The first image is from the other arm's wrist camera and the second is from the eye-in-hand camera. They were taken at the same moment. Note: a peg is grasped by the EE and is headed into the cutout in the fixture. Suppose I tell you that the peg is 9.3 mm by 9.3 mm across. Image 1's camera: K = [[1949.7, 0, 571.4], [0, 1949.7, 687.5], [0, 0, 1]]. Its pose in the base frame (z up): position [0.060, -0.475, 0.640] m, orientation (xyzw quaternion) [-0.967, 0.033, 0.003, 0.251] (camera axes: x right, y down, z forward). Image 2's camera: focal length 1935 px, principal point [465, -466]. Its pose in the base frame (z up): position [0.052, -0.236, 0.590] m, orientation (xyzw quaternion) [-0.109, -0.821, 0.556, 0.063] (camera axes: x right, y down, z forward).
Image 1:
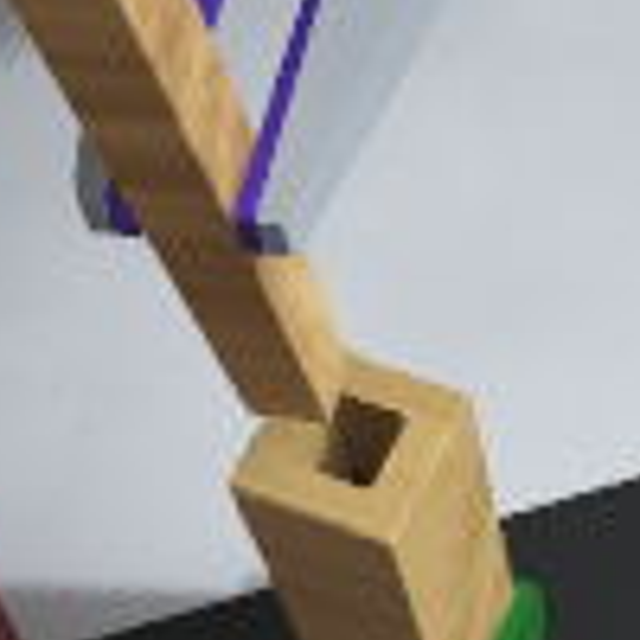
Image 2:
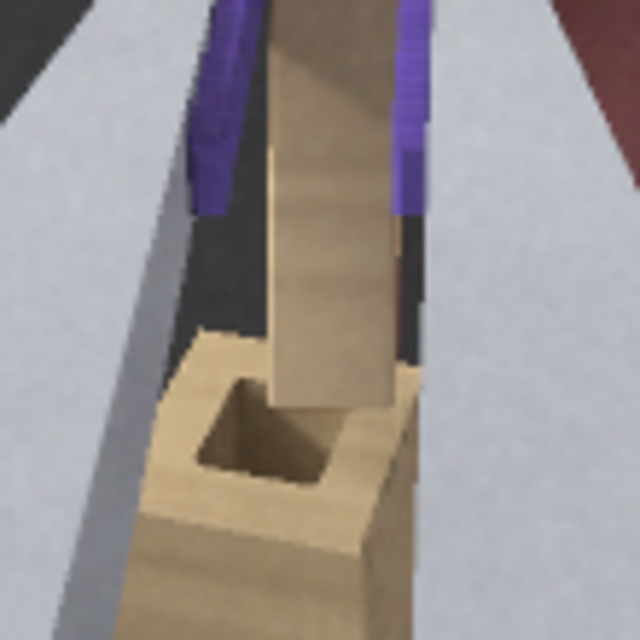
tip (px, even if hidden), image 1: [299, 381]
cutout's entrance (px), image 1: [349, 438]
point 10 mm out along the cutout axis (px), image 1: [332, 388]
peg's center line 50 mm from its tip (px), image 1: [153, 95]
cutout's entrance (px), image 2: [275, 430]
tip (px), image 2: [334, 375]
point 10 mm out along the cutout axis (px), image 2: [272, 318]
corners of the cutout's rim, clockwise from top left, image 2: [236, 376], [355, 397], [317, 488], [191, 464]
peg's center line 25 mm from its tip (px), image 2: [339, 63]
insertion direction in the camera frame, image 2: [-0.01, 0.96, 0.27]
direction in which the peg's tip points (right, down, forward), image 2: [-0.03, 0.98, 0.18]
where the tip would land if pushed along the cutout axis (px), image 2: [335, 451]
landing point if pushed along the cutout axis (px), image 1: [311, 415]

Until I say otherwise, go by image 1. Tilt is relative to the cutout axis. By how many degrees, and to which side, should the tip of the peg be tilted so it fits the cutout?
4° to the left

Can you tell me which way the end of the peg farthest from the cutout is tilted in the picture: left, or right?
Left

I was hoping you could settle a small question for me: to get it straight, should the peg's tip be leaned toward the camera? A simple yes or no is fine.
Yes

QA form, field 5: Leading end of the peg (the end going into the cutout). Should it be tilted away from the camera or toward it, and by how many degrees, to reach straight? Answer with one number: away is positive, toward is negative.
-4°

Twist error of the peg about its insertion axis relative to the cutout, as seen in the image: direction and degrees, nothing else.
counterclockwise 13°

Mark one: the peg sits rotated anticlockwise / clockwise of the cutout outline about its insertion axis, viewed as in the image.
anticlockwise

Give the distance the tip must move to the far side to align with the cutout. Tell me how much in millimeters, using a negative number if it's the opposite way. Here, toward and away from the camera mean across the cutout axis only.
-4.3

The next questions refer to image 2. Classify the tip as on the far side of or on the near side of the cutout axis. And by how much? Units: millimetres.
near side, 2.7 mm

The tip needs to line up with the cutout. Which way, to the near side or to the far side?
far side
